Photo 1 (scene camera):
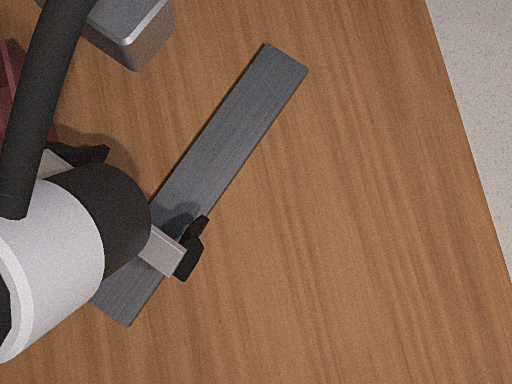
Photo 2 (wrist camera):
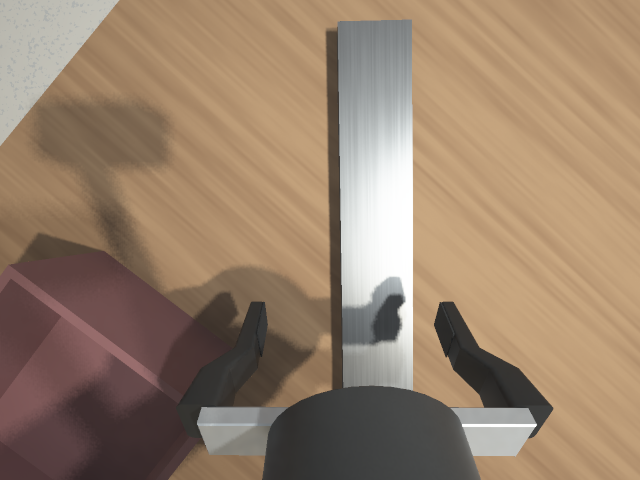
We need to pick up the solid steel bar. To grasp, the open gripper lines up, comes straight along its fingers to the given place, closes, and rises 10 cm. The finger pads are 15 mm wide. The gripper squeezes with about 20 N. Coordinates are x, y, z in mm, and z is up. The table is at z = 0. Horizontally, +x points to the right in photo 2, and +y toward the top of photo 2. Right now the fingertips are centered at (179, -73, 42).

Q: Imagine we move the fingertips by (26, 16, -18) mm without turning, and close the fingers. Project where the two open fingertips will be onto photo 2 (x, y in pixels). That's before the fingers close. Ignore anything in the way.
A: (323, 271) and (477, 271)

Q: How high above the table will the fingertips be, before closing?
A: 25 mm

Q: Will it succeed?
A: No
